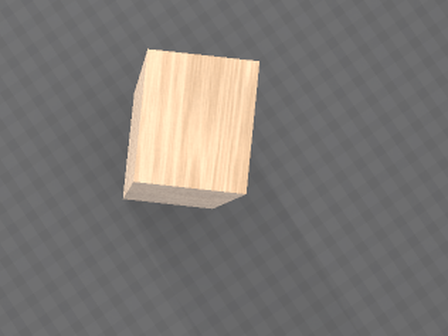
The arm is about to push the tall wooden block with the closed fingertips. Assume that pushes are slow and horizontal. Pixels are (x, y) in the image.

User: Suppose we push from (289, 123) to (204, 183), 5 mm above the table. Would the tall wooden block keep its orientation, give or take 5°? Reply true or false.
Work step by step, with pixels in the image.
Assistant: In the image, it goes mostly left.
The center of mass is at (183, 137). Projected to the push's height, it's at (174, 149).
The push's line passes below the center of mass.
Pushing left, below the center of mass, turns it clockwise.
Answer: false
